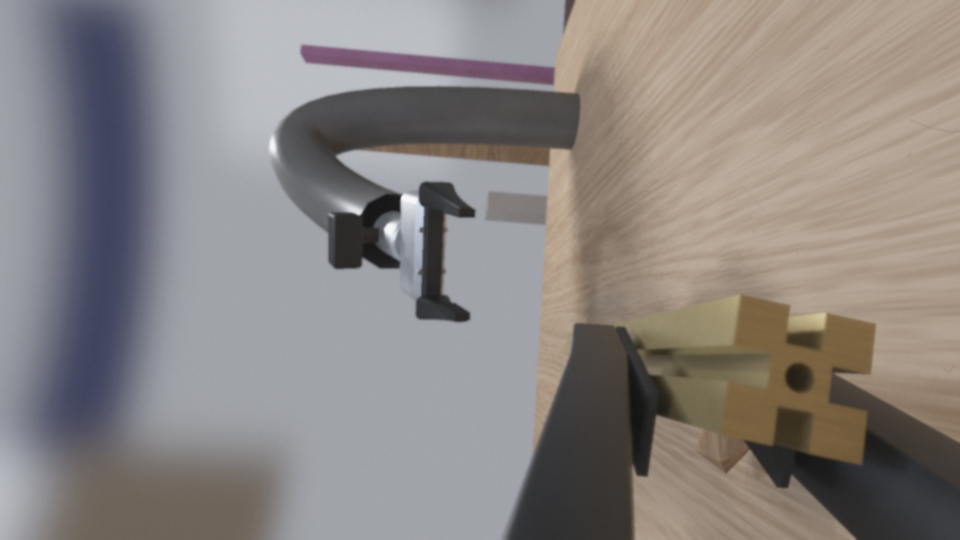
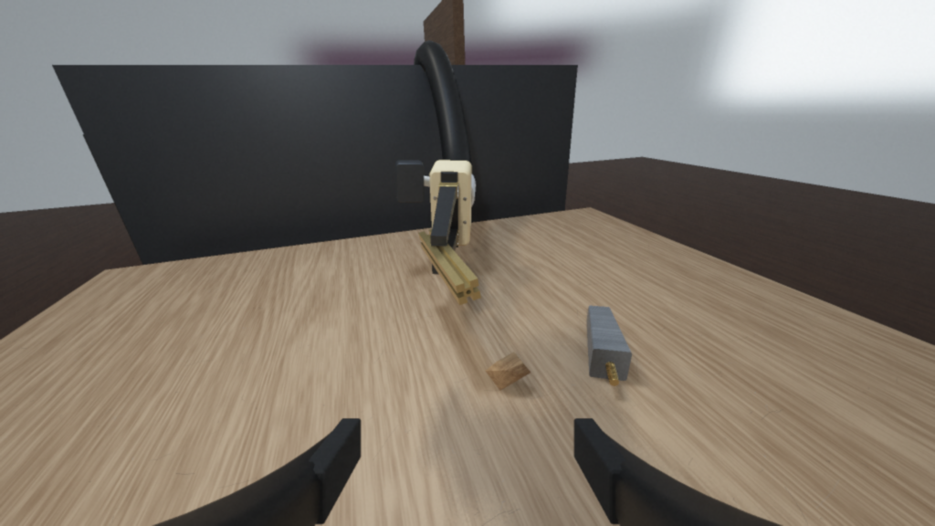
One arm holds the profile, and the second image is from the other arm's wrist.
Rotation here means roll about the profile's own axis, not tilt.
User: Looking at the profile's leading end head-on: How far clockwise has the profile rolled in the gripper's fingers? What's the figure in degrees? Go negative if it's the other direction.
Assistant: -8

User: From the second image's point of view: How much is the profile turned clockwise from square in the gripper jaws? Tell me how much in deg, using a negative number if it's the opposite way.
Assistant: -8

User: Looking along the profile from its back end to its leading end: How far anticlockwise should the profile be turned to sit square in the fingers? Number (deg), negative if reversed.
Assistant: 8
